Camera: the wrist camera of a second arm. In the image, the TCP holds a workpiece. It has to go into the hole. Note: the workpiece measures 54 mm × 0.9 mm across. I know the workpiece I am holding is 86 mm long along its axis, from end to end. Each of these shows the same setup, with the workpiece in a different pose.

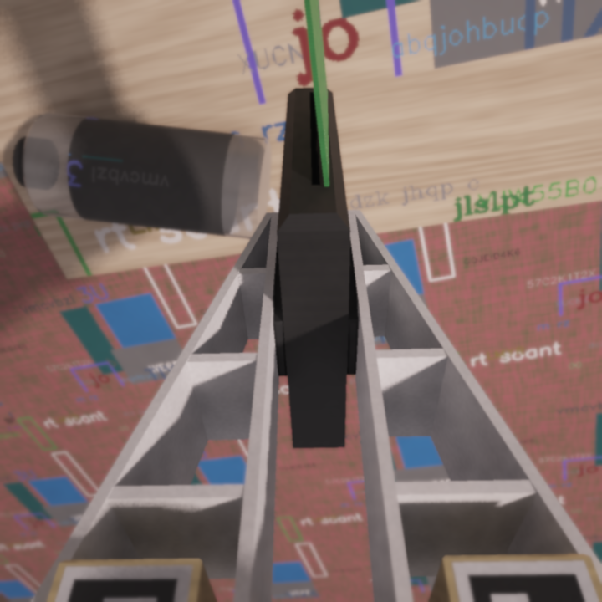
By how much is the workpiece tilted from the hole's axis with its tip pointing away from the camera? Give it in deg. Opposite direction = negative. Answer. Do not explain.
1
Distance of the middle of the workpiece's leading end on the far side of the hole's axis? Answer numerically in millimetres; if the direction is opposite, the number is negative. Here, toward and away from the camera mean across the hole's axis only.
-1.7
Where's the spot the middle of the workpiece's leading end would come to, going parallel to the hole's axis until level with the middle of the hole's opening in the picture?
[326, 132]

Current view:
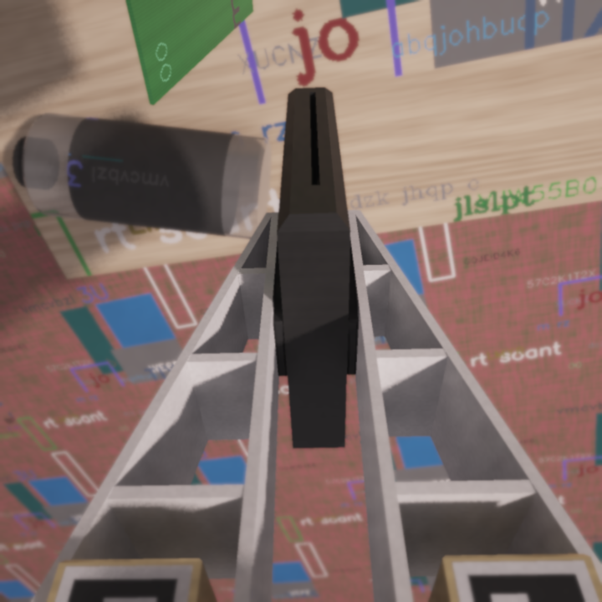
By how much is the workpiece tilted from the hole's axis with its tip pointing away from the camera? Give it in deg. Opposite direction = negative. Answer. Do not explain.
5
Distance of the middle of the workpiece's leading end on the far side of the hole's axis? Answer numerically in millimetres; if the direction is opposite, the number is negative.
3.5
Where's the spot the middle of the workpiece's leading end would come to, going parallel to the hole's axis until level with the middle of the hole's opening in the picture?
[220, 130]

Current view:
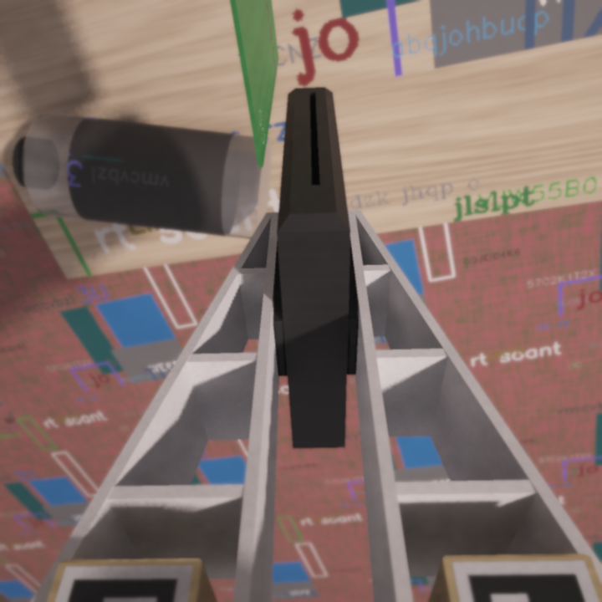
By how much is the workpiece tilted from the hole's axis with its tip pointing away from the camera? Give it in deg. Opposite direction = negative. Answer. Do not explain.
6
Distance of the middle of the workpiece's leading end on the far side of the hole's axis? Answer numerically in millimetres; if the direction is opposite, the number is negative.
2.6
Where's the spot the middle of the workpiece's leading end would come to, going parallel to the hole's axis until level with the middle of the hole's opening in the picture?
[272, 128]
